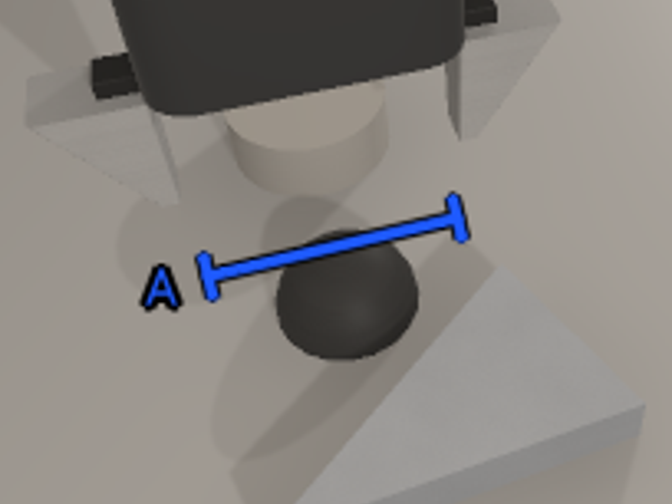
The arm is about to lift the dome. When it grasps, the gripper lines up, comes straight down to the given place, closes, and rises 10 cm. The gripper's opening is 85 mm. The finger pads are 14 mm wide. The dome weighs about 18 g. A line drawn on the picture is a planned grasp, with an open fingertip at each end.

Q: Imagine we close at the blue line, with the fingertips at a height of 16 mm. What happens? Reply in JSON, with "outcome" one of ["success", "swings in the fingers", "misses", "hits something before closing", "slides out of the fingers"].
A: {"outcome": "slides out of the fingers"}
